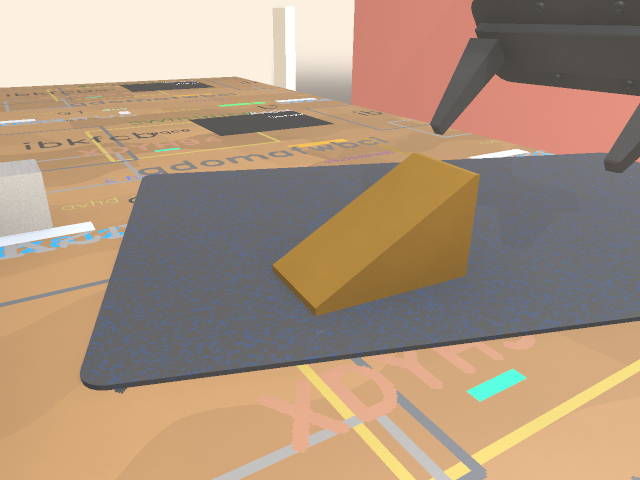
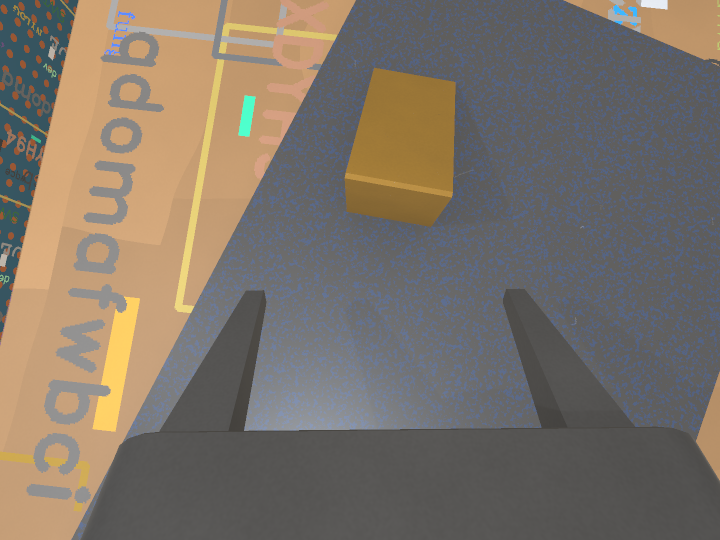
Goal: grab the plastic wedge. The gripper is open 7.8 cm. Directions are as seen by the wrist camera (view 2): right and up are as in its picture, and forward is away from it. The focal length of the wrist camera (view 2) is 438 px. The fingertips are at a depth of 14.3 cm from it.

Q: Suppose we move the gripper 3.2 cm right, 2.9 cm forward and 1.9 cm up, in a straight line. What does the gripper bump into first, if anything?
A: Nothing

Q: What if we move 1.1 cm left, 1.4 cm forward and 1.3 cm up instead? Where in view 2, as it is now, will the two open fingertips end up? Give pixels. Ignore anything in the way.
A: (243, 257) and (461, 256)

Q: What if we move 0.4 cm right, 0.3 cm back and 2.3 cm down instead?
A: (276, 368) and (520, 366)

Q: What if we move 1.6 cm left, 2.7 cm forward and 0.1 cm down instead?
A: (239, 295) and (440, 293)

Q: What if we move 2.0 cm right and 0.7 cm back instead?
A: (325, 297) and (577, 295)

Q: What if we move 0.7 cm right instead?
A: (285, 295) and (524, 294)

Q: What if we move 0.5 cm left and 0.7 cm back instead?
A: (245, 297) and (497, 295)

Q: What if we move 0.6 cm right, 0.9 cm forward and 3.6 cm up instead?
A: (288, 189) and (513, 188)
